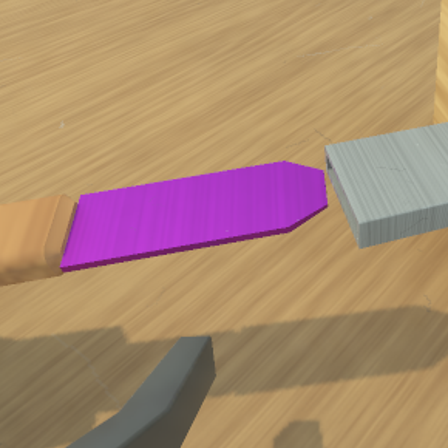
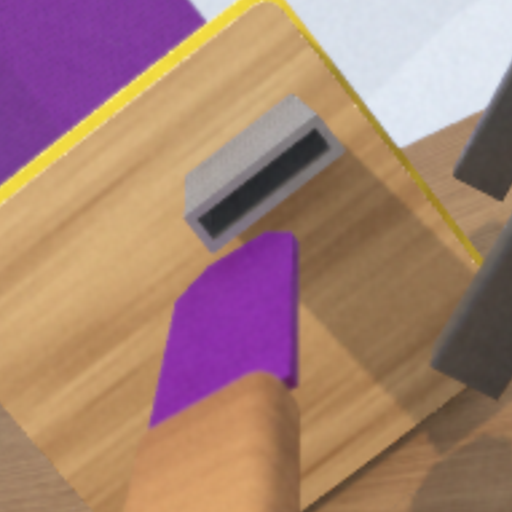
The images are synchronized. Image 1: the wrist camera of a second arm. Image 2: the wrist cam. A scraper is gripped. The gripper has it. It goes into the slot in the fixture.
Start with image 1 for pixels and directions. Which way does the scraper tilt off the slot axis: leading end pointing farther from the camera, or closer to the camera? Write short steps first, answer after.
If it were straight, the scraper would be seen about 81° from end-on
It's seen about 93° from end-on
Its back end leans 93 - 81 = 12° farther from the camera, so its leading end points closer to the camera
Answer: closer

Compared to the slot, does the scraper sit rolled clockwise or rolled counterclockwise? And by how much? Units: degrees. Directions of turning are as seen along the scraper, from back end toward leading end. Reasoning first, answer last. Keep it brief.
Across its leading end, its midline runs from (323, 171) to (327, 205)
Matched to the slot, that would run from (324, 173) to (327, 204)
So it's rolled about 5° clockwise
Answer: clockwise, 5°

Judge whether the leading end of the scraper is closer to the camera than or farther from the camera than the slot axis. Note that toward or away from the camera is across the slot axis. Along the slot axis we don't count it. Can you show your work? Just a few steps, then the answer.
Leading end at (325, 188), slot at (340, 194)
Gap along the axis ≈ 1.1 mm
Pushed straight in, it lands at (330, 187)
Its miss has a component of 8.3 px farther from the camera
Scale that way ≈ 0.84 px/mm
Offset = 8.3 / 0.84 = 9.9 mm
Answer: farther

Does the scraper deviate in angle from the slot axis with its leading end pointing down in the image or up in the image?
down
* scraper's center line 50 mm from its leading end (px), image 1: (77, 231)
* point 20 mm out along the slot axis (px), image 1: (234, 217)
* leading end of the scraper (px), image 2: (238, 251)
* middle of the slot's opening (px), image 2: (264, 184)
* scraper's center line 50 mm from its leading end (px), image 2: (219, 418)
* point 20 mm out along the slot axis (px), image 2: (273, 204)
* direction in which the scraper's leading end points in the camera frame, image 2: [0.02, -0.31, 0.95]
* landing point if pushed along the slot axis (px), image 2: (238, 249)

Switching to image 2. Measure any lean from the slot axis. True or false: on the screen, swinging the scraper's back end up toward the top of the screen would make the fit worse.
False

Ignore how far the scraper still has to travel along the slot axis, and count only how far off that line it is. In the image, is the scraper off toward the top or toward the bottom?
Bottom
